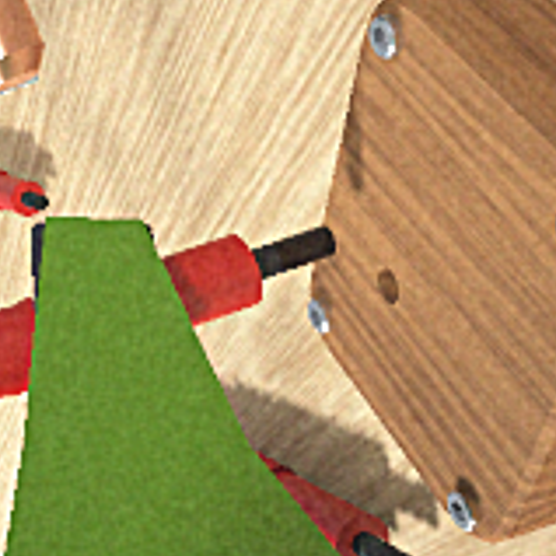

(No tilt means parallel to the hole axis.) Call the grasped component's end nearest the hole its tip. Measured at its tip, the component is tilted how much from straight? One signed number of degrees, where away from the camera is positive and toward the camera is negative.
-2°
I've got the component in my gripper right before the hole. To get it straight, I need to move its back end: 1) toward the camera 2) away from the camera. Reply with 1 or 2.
1
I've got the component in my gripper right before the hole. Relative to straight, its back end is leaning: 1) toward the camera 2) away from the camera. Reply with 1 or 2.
2
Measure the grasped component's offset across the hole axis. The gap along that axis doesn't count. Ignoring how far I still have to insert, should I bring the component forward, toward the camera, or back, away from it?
I should bring it forward.
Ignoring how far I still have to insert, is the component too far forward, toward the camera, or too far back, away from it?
It's too far back.
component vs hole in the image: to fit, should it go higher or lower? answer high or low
low
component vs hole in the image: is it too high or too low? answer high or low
high
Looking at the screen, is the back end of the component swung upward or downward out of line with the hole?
downward
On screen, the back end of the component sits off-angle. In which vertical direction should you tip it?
Up
